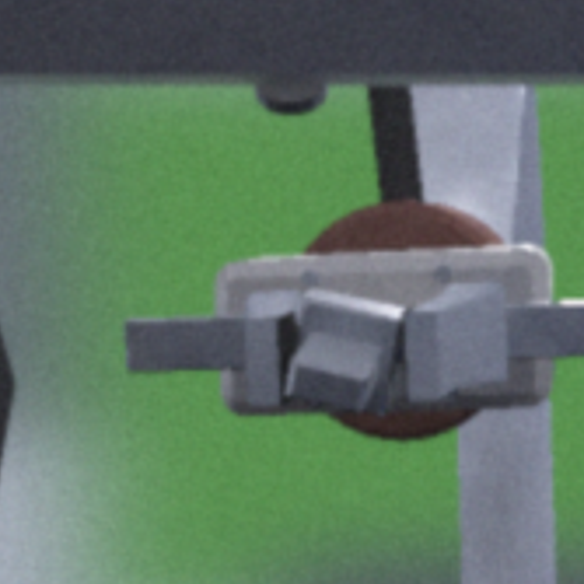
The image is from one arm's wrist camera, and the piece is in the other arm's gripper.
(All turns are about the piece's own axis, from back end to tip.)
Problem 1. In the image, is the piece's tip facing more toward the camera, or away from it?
toward
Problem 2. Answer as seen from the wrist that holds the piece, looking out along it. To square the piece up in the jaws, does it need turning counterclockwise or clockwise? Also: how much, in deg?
clockwise, 15 degrees
